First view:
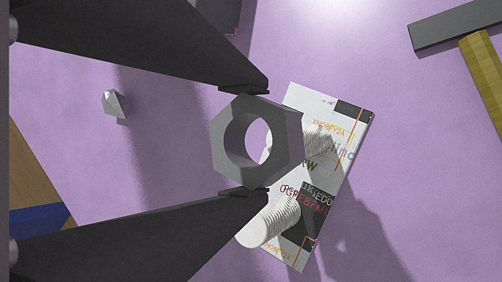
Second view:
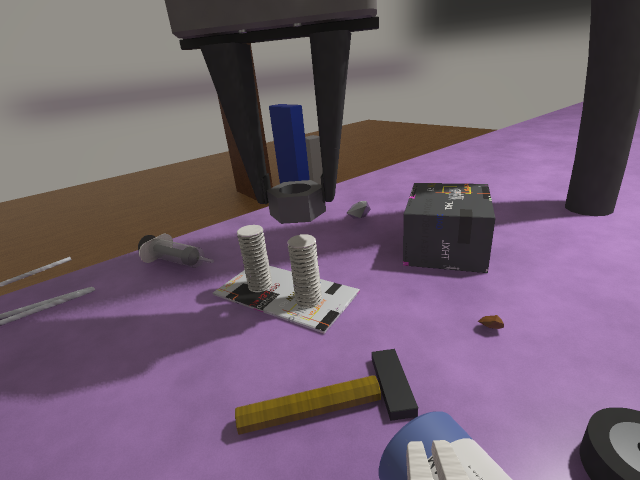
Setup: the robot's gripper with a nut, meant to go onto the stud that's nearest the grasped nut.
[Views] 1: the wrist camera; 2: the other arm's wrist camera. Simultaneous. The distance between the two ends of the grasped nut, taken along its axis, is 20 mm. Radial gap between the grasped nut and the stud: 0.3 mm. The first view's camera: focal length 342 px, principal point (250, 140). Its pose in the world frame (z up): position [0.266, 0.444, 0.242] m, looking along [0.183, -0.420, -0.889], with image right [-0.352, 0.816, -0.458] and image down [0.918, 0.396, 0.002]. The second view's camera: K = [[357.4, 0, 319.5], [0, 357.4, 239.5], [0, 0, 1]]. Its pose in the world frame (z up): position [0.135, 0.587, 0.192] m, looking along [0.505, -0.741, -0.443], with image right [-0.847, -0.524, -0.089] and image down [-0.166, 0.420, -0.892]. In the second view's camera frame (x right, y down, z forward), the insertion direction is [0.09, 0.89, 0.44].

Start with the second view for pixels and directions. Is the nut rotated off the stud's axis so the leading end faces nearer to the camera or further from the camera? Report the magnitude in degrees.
0°

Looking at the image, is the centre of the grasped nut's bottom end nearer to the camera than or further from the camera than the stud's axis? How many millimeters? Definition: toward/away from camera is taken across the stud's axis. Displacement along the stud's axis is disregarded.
nearer, 0.1 mm

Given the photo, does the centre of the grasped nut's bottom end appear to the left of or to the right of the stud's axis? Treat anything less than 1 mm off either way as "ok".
ok
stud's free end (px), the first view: (284, 140)
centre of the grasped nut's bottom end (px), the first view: (266, 141)
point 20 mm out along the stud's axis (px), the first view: (269, 141)
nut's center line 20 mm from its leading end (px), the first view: (247, 141)
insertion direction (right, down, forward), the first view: [0.46, 0.00, 0.89]
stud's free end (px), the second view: (301, 240)
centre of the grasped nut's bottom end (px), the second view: (298, 213)
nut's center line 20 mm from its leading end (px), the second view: (295, 188)
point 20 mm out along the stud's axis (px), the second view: (298, 217)
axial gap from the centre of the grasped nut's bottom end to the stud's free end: 23.7 mm
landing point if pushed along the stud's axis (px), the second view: (301, 240)
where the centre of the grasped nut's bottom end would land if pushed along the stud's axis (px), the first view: (284, 140)
